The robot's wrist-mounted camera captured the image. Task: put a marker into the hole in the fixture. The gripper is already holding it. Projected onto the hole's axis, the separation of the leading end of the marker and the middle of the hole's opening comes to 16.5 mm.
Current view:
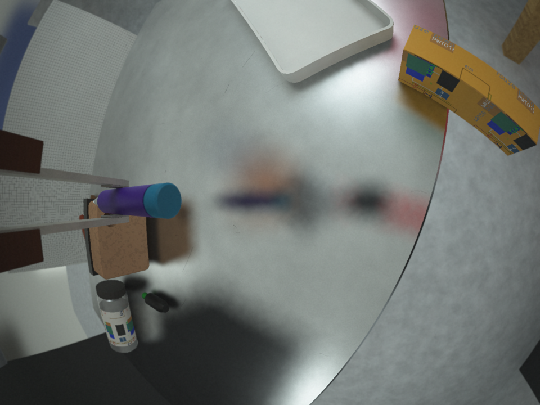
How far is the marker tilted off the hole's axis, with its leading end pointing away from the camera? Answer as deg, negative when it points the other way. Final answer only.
-1
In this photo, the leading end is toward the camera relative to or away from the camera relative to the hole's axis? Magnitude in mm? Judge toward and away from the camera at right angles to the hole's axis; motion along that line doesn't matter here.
Toward, 26.5 mm
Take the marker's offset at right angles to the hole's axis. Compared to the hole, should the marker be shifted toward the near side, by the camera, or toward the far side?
Toward the far side, 26.5 mm.
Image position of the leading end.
(93, 201)
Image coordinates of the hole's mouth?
(111, 218)
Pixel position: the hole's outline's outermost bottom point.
(110, 227)
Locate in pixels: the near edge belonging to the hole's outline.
(103, 217)
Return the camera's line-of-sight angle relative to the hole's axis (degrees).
22°
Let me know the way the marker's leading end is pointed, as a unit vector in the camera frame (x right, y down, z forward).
[-0.91, 0.01, 0.41]
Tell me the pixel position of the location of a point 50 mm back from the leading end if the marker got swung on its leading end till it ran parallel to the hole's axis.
(113, 201)
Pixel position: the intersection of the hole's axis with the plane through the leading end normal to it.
(117, 219)
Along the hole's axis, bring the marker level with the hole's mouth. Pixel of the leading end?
(89, 201)
